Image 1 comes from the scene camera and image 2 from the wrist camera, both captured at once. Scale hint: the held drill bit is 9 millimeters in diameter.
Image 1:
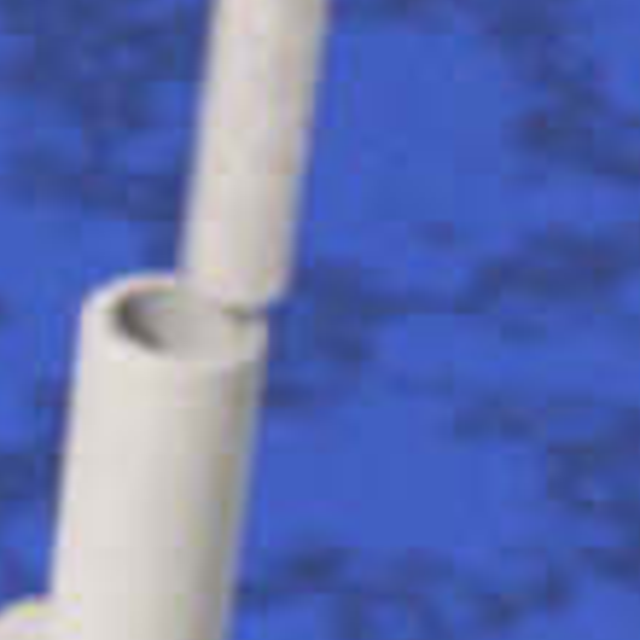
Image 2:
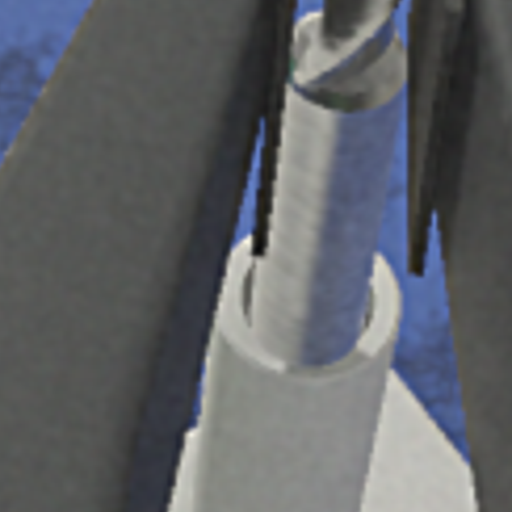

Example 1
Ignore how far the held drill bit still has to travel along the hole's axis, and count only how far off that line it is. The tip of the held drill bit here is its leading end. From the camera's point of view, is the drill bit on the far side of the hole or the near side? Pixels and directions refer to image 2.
The near side
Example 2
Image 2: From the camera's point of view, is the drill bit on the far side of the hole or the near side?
The near side
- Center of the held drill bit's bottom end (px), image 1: (231, 286)
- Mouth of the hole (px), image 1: (175, 319)
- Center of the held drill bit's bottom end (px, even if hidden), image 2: (306, 323)
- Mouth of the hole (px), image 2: (308, 297)
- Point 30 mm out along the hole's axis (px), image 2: (343, 72)
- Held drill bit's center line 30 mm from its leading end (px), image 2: (339, 94)
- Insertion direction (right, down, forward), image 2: [-0.09, 0.68, 0.72]
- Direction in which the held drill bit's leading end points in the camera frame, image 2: [-0.08, 0.68, 0.72]
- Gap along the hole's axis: 3 mm
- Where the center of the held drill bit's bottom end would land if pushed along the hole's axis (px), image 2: (303, 343)
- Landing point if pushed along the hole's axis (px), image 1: (226, 319)
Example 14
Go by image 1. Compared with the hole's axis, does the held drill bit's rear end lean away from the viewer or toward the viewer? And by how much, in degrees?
0 deg
